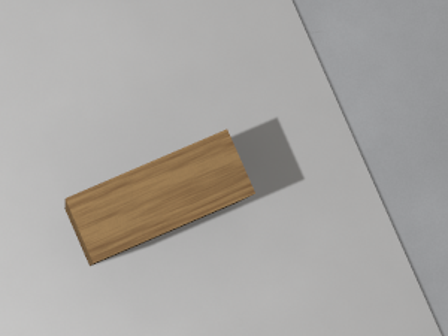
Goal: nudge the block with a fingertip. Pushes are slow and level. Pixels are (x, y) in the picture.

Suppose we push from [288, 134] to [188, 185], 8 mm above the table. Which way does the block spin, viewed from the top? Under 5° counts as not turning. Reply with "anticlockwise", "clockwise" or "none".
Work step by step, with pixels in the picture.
In the picture, it goes mostly left.
The center of mass is at [154, 201].
The push's line passes through the center of mass.
Pushing left, through the center of mass, slides it with almost no turn.
Answer: none
